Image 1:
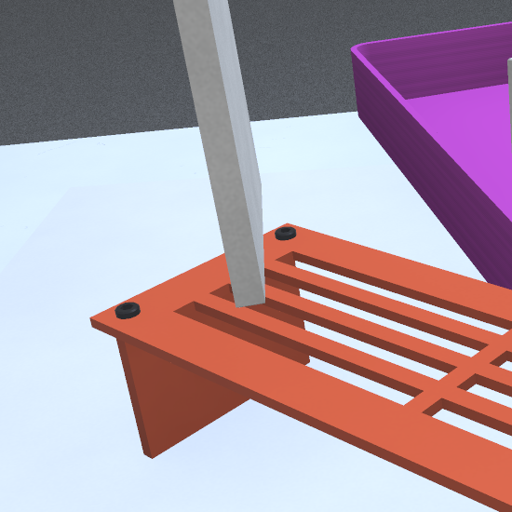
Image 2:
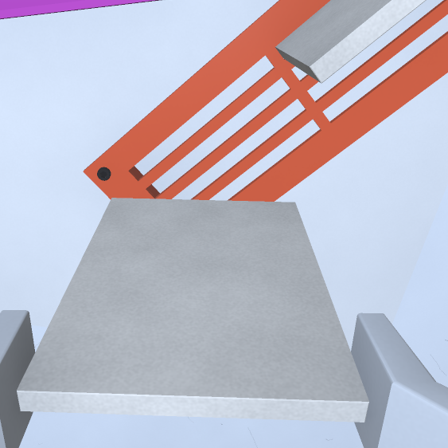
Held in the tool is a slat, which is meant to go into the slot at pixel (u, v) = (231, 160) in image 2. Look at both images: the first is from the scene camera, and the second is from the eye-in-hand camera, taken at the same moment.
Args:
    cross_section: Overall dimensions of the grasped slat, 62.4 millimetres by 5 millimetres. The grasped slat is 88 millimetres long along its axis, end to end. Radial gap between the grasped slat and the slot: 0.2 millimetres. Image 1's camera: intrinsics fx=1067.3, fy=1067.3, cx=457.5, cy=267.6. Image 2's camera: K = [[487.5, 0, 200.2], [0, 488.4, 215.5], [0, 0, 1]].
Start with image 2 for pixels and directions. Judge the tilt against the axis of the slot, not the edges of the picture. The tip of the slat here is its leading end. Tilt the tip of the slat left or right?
Left

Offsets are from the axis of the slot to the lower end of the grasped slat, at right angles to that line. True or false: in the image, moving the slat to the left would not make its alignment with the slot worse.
False

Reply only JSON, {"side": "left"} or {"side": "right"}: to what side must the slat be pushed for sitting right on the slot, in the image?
{"side": "right"}

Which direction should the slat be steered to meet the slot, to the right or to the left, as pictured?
It should be steered to the right.

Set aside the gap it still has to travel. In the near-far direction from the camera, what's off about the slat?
It's too far from the camera.

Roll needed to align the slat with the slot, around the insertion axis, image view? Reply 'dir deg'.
ccw 41
